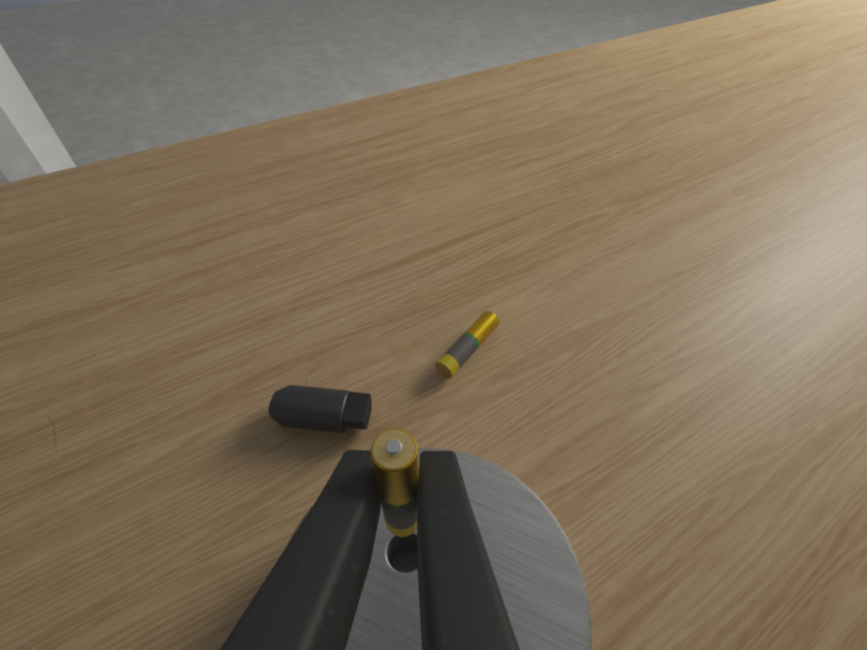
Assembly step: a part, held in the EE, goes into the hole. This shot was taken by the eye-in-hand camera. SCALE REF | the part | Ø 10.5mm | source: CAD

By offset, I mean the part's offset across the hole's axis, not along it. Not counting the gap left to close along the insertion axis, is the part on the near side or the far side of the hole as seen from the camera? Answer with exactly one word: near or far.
far
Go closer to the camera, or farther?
Closer.
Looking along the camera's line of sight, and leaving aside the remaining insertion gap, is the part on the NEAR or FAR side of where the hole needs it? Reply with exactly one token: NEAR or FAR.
FAR
